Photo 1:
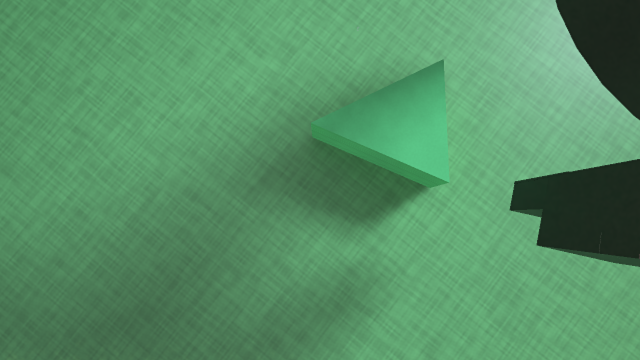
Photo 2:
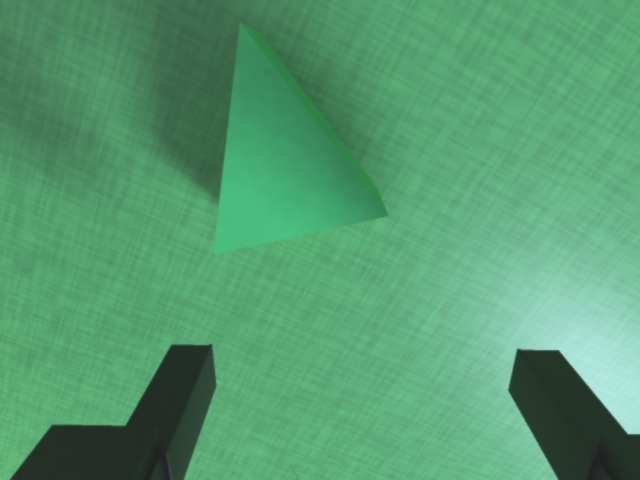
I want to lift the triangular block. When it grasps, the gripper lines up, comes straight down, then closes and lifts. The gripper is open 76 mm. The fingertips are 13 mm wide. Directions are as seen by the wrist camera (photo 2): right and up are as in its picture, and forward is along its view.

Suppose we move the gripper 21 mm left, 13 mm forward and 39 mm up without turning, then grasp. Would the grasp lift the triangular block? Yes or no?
Yes
